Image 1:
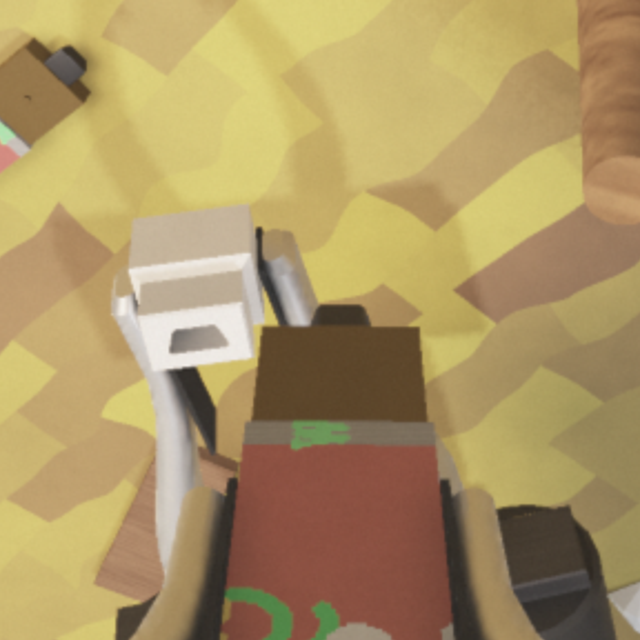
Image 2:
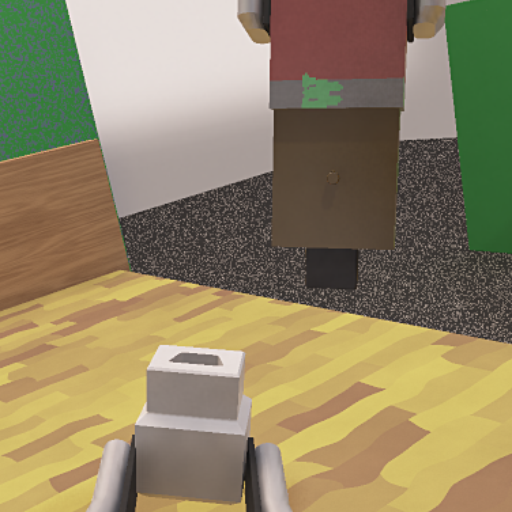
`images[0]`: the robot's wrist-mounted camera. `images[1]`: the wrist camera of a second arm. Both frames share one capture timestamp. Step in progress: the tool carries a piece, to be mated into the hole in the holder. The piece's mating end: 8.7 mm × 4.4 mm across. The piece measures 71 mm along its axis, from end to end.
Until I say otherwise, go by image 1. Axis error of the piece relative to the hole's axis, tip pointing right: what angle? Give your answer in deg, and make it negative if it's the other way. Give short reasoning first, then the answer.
Tip at [340, 318]
50 mm back along its center line: [338, 581]
If it were straight, that would be at [374, 630]
The difference has a component of 36.9 px left
At about 9.87 px/mm, that's 36.9 / 9.87 = 3.7 mm
Its tail end leans asin(3.7 / 50) = 4° that way, so its tip points right
Final answer: 4

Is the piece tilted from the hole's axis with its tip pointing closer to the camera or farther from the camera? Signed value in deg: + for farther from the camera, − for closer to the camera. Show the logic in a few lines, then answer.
If it were straight, the piece would be seen about 40° from end-on
It's seen about 32° from end-on
Its tail end leans 40 - 32 = 8° closer to the camera, so its tip points farther from the camera
Final answer: 8

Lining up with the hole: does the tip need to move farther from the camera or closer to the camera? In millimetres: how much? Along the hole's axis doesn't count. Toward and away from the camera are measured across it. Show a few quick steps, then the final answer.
Image 1: tip at [340, 318], hole at [197, 339]
Image 2: tip at [332, 286], hole at [197, 358]
Let g be the gap along the axis, d the offset away from image 1's camera, and s the offset to the right in image 1
s ≈ 19.8 mm
In image 1 it looks -3.1 mm out along the axis: 0.65 g + 0.75 d - 0.06 s = -3.1
In image 2 it looks 12.9 mm out along the axis: 0.92 g - 0.37 d - 0.1 s = 12.9
Solving: g = 11.2 mm, d = -12.3 mm
Final answer: farther, 12.3 mm

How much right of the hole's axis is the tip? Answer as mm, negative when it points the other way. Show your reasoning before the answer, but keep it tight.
Tip at [340, 318], hole at [197, 339]
Gap along the axis ≈ 11.2 mm
Pushed straight in, it lands at [335, 266]
Its miss has a component of 140.9 px right
Scale that way ≈ 7.11 px/mm
Offset = 140.9 / 7.11 = 19.8 mm
Final answer: 19.8

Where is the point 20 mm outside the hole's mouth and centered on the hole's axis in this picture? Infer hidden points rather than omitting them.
[194, 438]

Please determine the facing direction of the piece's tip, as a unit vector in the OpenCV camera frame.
[-0.03, -0.51, 0.86]

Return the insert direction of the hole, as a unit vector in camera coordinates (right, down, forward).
[-0.10, -0.63, 0.77]

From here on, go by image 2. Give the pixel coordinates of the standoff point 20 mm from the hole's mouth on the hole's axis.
[201, 241]

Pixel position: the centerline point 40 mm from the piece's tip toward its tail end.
[339, 40]

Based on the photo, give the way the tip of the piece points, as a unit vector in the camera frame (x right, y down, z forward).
[-0.01, 0.98, 0.18]

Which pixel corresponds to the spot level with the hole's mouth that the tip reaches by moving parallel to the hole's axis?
[326, 348]

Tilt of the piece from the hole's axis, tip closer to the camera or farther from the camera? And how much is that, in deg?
closer, 9°

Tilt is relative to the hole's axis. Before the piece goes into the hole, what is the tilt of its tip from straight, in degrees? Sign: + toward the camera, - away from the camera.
+9°

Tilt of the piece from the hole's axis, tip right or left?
right

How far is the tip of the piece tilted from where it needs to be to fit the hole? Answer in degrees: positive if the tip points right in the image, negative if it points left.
+3°
